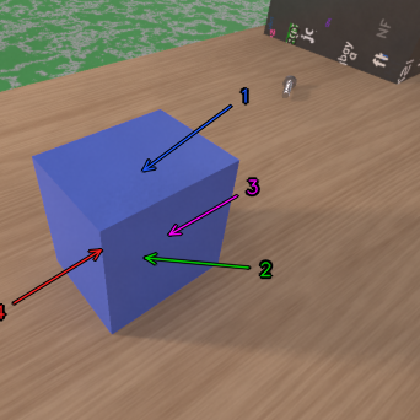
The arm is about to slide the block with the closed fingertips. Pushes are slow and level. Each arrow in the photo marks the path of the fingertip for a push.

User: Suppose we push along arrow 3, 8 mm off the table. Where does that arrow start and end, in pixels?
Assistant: From (237, 195) to (169, 234)

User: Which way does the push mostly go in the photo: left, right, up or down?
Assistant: left

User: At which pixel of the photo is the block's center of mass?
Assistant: (137, 217)

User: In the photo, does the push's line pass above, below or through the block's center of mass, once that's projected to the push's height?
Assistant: Through it

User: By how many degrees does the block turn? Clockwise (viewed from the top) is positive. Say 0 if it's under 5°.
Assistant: 0
